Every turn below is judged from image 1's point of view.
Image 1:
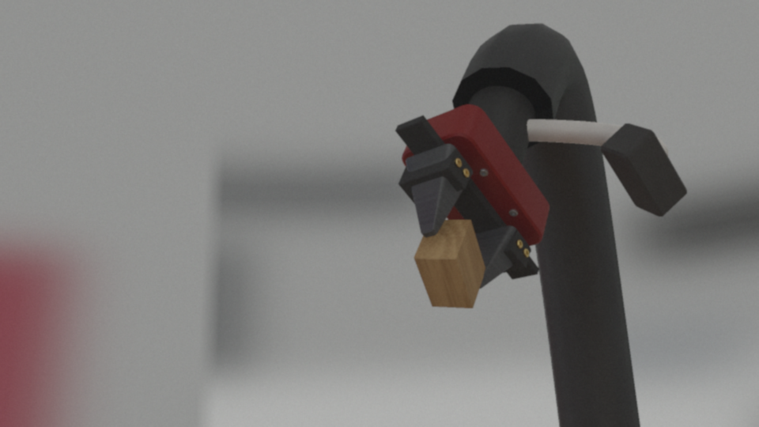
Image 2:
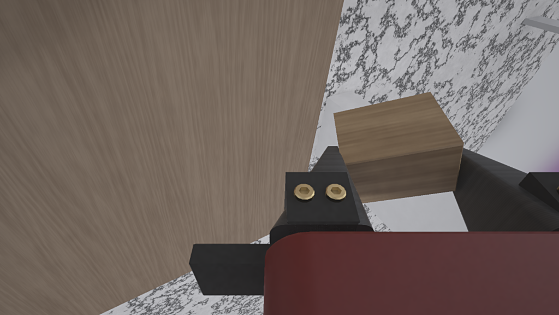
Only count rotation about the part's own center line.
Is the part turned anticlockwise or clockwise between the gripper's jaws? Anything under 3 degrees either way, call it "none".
Clockwise
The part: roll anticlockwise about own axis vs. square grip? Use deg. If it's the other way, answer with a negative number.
-18
